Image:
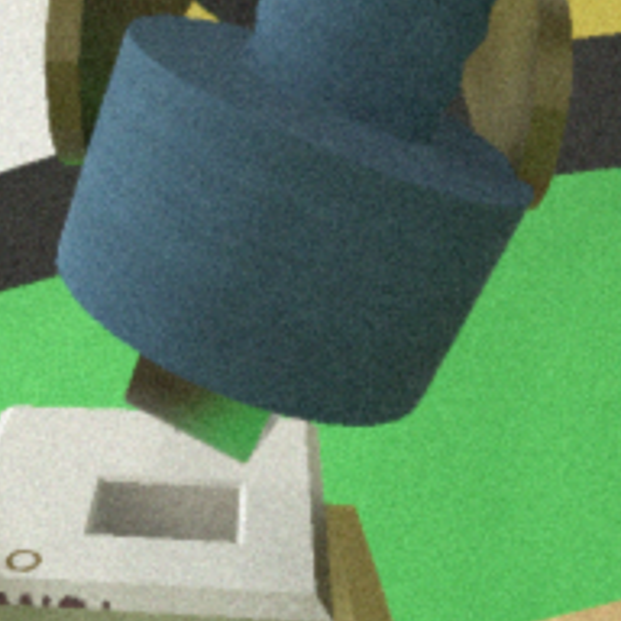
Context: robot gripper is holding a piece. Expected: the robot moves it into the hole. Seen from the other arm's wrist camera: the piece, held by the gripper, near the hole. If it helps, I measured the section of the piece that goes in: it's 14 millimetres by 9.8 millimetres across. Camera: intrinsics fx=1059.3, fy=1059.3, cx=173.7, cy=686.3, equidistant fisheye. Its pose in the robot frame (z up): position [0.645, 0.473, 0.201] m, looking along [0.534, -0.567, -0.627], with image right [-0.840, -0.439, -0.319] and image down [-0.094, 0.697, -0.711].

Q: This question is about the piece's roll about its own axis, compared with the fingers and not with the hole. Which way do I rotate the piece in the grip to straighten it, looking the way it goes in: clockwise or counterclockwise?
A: counterclockwise
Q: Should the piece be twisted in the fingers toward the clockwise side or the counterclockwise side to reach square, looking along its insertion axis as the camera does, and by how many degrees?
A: the counterclockwise side, 15 degrees
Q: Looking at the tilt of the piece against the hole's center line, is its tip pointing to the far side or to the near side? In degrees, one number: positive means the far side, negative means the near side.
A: 7
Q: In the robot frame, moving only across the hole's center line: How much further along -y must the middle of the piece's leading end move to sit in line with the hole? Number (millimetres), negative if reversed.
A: 1
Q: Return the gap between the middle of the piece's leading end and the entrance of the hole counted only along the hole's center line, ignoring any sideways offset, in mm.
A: 13
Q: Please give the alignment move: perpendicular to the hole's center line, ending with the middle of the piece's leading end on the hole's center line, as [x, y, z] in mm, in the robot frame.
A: [4.1, -1.5, 1.1]
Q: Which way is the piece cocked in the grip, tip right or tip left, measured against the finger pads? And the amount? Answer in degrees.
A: 17 deg left
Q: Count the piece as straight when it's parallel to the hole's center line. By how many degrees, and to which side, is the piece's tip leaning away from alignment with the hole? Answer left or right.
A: 17 degrees, left
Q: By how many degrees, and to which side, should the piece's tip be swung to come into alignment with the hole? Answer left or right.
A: 17 degrees, right
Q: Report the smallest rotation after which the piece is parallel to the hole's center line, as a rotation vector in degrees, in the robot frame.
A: [-2, 18, 2]
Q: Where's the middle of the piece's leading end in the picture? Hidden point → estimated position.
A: [201, 414]
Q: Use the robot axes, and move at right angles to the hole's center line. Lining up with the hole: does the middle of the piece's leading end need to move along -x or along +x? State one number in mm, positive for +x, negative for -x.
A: 4
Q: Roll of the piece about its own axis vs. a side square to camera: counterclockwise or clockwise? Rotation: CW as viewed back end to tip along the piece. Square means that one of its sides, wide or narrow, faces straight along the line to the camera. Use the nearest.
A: clockwise
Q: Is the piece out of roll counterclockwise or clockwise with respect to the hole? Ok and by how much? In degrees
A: 18 deg clockwise
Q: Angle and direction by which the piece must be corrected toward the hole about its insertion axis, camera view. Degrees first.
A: 18° counterclockwise
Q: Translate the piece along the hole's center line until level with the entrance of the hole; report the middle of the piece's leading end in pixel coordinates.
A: [197, 522]
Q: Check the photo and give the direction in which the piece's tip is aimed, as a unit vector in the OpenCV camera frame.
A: [-0.31, 0.63, 0.72]
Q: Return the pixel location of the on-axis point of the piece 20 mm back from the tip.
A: [271, 247]
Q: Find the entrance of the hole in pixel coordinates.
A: [168, 506]
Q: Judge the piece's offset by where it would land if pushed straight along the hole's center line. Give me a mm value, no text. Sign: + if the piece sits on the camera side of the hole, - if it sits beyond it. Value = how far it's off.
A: 3
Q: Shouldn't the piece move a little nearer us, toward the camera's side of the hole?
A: No
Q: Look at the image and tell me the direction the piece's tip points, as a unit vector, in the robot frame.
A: [0.58, 0.16, -0.80]
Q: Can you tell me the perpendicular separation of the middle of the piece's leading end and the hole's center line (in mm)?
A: 4
